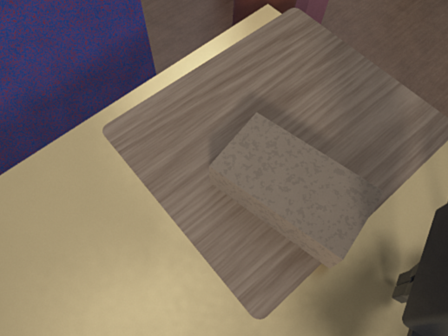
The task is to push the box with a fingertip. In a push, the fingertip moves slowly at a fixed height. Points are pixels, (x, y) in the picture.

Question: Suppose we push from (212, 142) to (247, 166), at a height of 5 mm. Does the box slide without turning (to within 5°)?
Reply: Yes.
